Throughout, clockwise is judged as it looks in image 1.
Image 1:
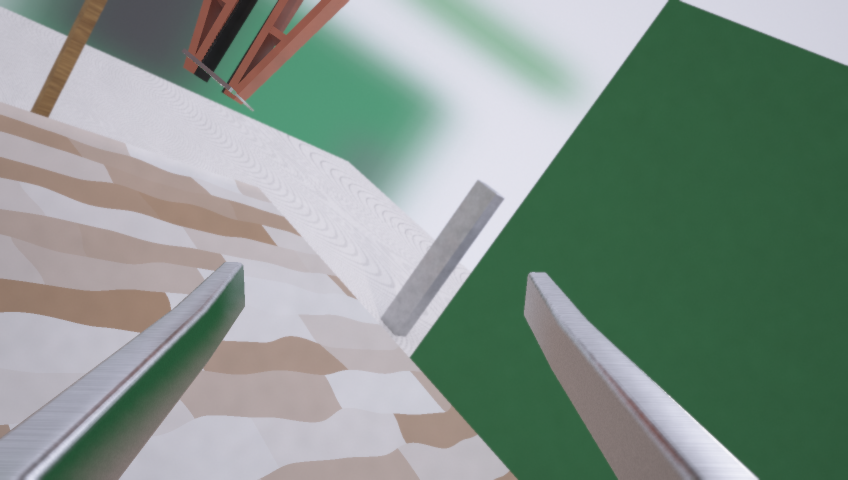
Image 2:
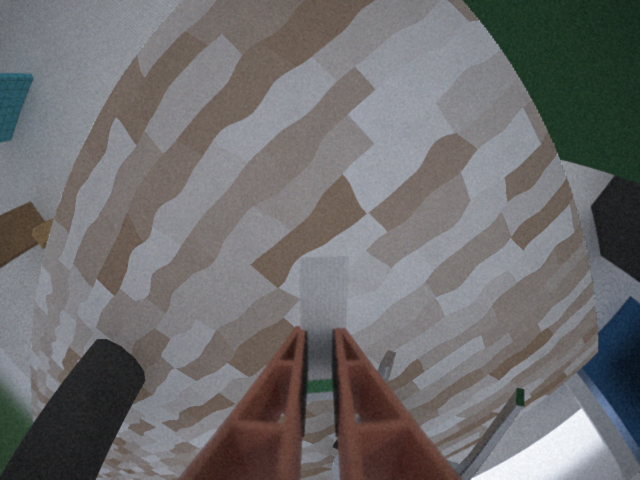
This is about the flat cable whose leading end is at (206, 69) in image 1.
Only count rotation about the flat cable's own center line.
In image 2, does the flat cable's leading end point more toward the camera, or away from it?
away

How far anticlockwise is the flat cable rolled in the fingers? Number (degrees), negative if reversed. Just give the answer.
-7

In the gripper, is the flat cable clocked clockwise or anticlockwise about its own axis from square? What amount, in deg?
clockwise, 7°
